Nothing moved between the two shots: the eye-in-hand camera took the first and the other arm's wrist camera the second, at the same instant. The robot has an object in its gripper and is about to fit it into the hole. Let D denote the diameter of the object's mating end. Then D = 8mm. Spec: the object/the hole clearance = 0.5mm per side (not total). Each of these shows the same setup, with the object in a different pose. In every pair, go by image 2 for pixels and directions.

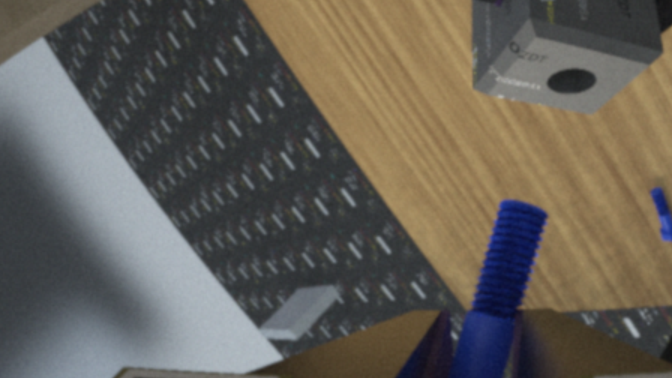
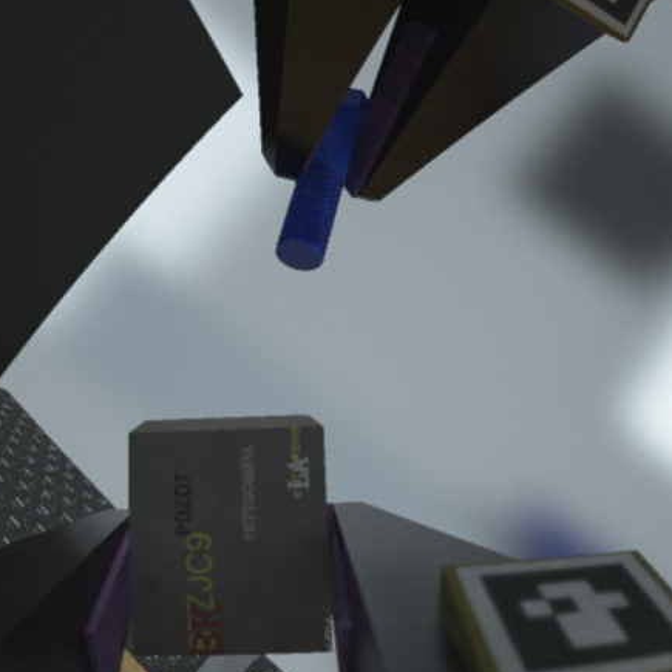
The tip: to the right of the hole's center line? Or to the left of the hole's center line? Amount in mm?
Right, 11.9 mm
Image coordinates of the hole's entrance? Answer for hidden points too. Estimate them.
[225, 429]

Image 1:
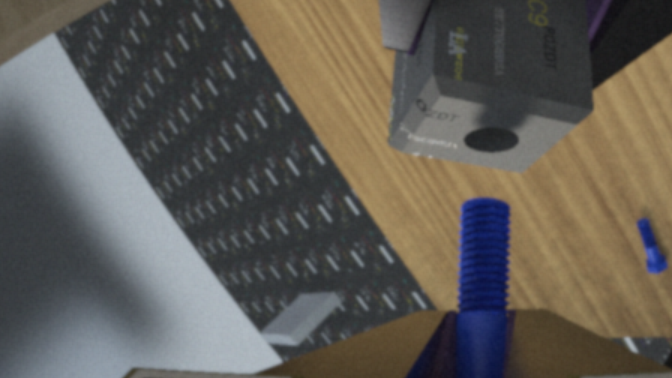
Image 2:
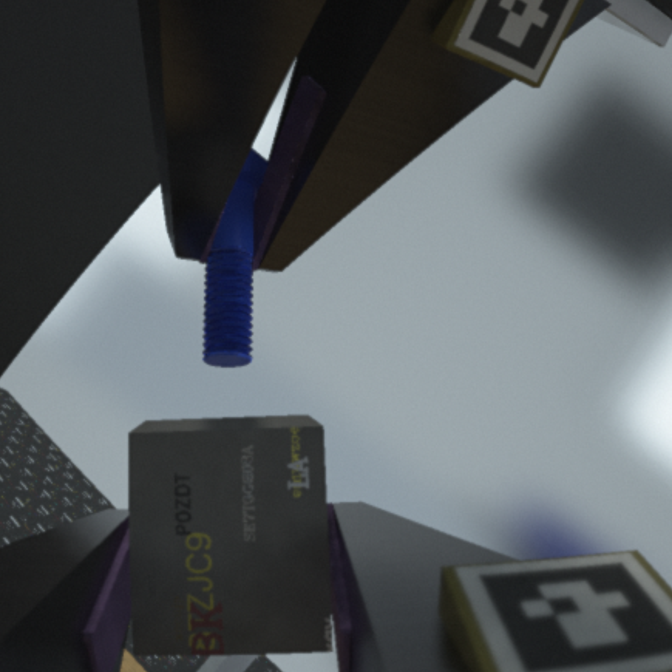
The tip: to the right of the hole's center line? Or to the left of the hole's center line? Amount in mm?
Right, 0.5 mm
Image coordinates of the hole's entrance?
[225, 429]

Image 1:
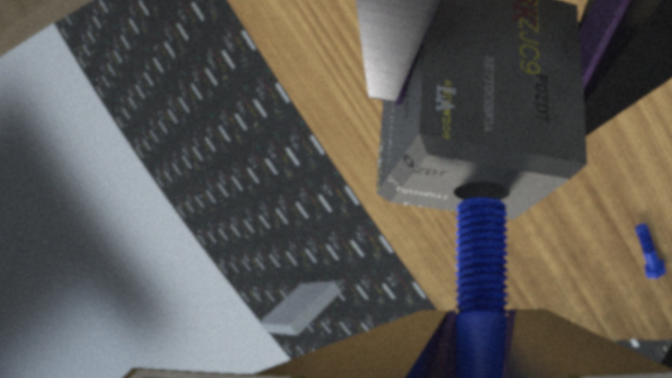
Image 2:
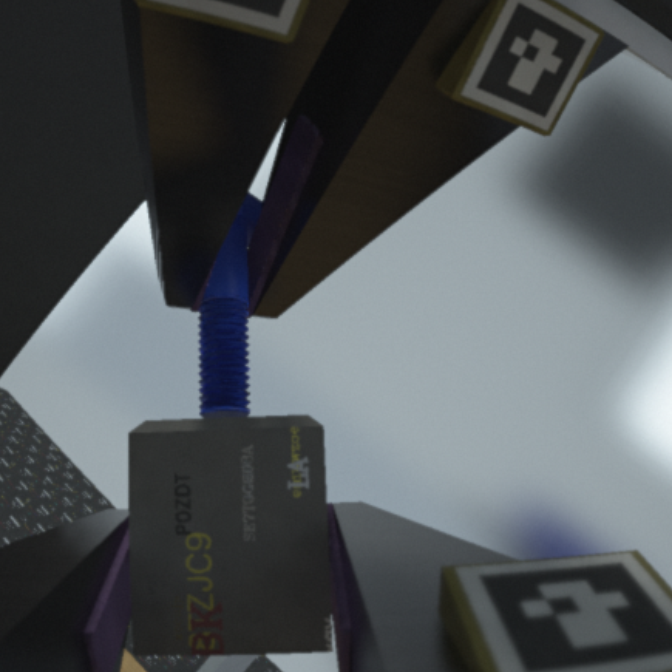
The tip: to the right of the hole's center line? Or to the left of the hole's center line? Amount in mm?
0.0 mm
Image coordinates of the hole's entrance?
[225, 429]

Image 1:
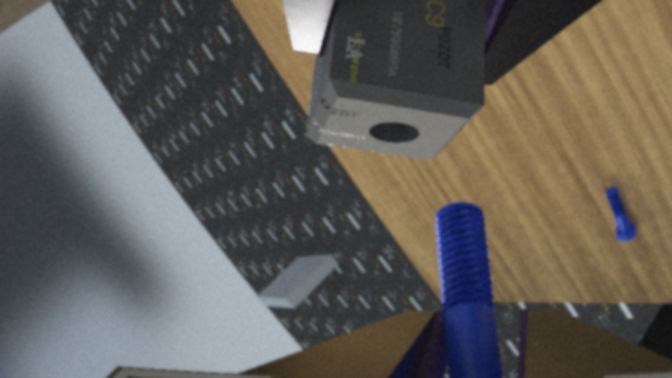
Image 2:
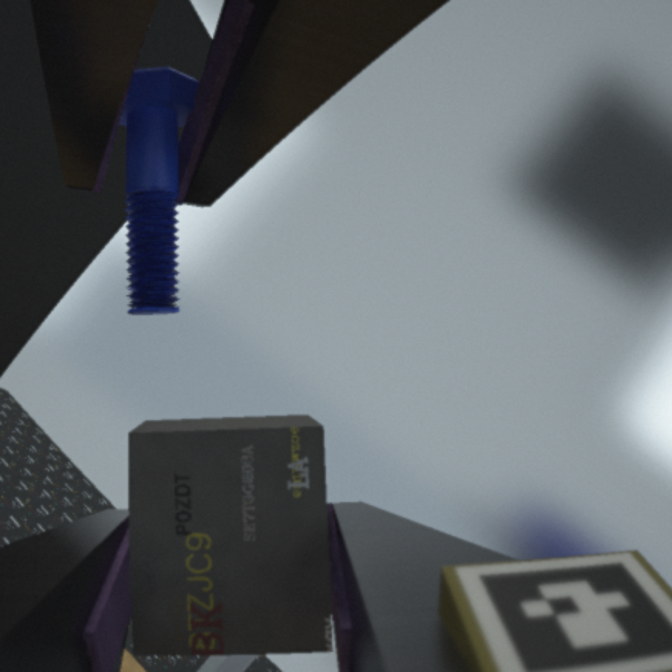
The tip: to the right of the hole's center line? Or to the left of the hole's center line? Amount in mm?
Left, 10.5 mm
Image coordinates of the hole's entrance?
[225, 429]
